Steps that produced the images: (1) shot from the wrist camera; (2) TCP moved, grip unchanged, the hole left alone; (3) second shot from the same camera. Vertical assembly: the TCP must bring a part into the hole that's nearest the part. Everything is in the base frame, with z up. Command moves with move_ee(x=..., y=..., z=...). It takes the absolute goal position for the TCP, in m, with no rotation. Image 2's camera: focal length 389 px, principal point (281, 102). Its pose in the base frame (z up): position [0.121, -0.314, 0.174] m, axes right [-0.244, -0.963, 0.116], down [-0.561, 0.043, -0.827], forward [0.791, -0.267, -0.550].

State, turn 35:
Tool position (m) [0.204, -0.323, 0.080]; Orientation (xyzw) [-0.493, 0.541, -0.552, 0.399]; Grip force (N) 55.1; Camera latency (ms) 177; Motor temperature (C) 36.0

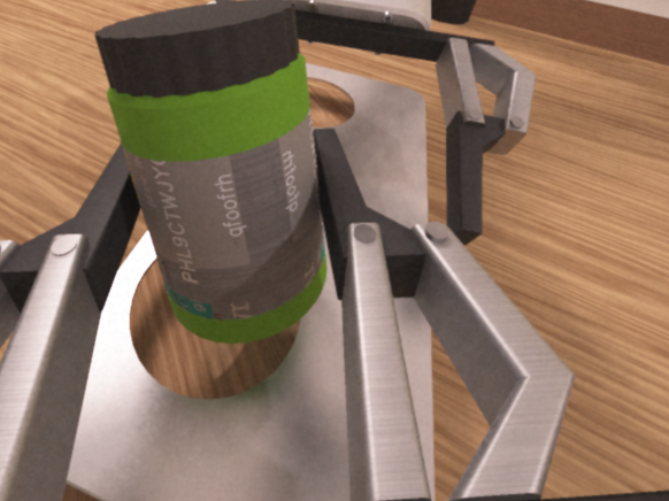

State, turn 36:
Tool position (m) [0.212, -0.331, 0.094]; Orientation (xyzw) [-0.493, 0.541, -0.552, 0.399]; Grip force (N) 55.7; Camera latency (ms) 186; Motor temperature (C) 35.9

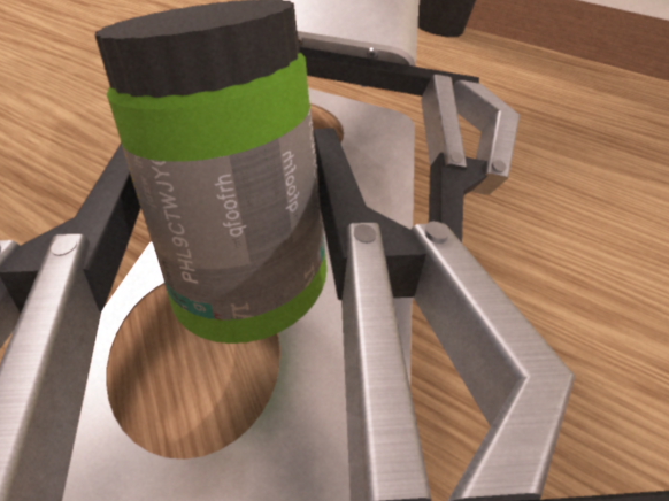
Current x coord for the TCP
0.212

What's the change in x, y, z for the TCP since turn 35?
[0.008, -0.008, 0.014]

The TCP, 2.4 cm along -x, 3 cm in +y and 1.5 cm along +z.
move_ee(x=0.188, y=-0.301, z=0.109)
